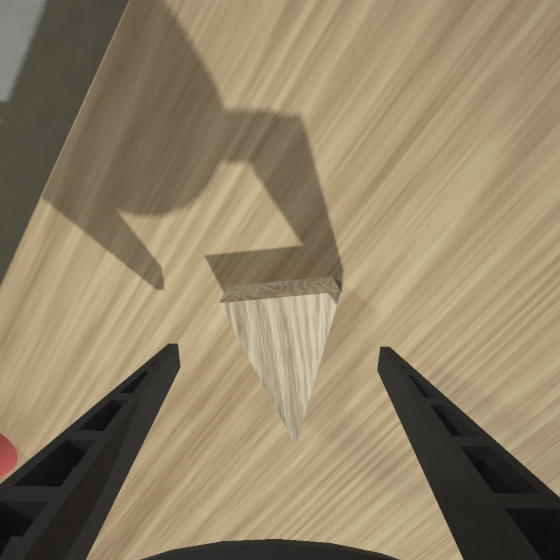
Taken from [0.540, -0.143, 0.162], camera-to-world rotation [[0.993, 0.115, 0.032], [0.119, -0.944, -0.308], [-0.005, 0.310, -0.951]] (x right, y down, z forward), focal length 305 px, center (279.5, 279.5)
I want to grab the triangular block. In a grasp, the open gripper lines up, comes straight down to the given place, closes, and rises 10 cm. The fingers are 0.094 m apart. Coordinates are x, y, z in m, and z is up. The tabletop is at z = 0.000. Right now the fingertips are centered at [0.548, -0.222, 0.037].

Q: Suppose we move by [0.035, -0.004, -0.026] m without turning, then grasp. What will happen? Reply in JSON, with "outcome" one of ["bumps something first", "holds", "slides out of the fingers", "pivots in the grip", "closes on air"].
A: {"outcome": "bumps something first"}

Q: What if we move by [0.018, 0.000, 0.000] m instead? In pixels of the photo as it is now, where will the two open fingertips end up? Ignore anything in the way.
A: [217, 359] and [415, 362]

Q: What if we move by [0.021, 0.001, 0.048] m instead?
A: [196, 441] and [486, 445]
